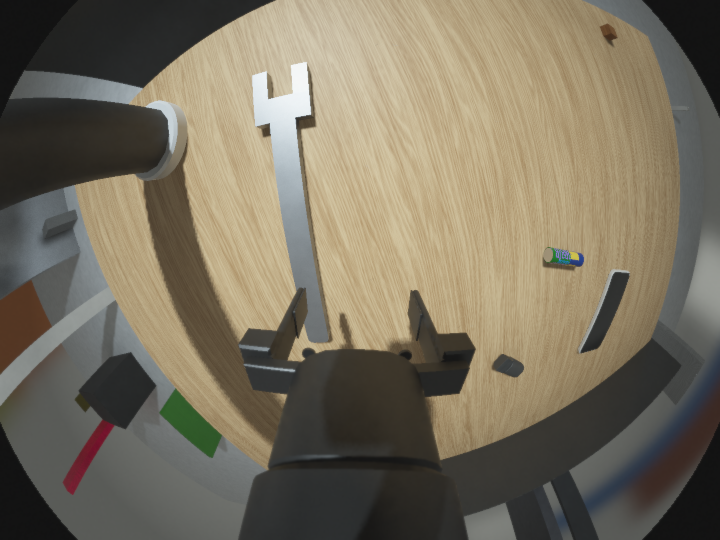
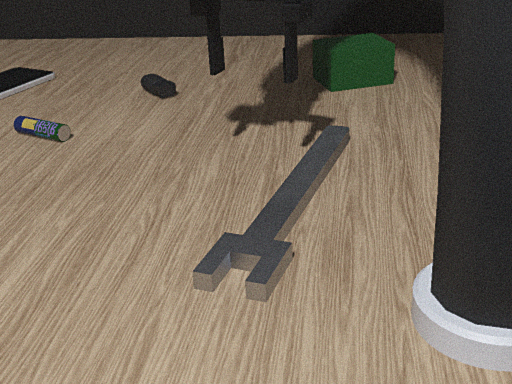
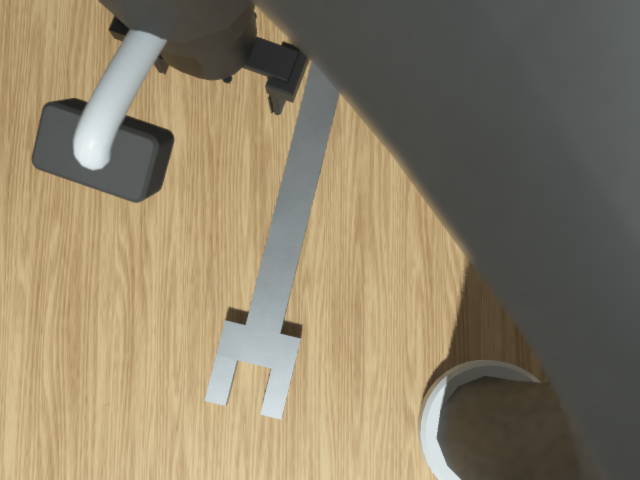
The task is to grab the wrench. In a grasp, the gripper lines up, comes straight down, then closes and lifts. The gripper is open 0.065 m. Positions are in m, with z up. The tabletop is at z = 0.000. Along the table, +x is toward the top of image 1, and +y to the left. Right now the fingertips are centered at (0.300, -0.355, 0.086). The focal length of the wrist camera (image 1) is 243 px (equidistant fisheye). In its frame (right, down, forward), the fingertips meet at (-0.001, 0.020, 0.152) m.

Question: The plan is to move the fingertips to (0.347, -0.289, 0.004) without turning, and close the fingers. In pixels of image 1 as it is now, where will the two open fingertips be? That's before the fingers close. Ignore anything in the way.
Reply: (254, 211) and (321, 210)

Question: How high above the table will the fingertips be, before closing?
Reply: 0.004 m

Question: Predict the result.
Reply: It's held firmly, and lifts cleanly.

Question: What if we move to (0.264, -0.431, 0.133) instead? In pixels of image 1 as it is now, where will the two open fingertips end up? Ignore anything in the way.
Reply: (433, 393) and (523, 380)

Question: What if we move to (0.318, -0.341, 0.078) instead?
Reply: (286, 269) and (387, 271)

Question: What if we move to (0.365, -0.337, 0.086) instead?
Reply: (269, 197) and (384, 196)

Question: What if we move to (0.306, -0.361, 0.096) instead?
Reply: (313, 300) and (422, 301)

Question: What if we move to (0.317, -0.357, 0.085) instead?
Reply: (307, 274) and (413, 276)

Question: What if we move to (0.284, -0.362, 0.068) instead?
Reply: (323, 307) and (412, 308)

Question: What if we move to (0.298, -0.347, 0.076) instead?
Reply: (298, 295) and (394, 297)

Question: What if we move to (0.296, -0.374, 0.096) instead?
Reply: (336, 313) and (441, 313)
